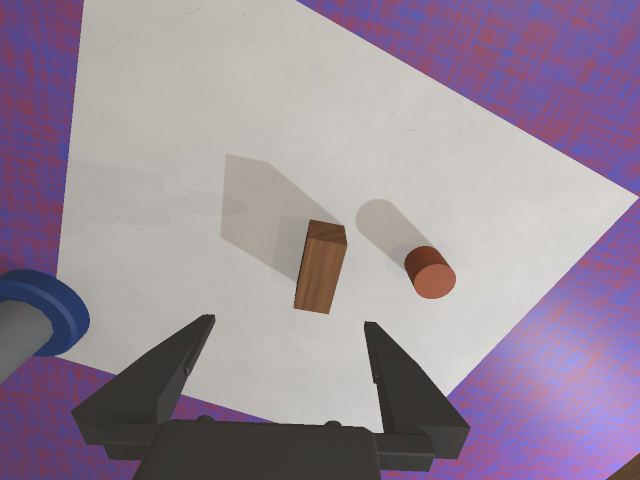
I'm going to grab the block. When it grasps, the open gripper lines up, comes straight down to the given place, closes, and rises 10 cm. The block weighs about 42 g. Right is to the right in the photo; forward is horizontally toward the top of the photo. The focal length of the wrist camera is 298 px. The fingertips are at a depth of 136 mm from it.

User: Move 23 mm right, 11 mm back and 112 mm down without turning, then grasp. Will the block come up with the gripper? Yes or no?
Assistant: Yes

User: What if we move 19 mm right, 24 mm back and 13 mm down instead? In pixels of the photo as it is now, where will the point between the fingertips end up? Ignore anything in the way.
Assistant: (329, 338)

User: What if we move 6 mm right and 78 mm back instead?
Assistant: (307, 428)
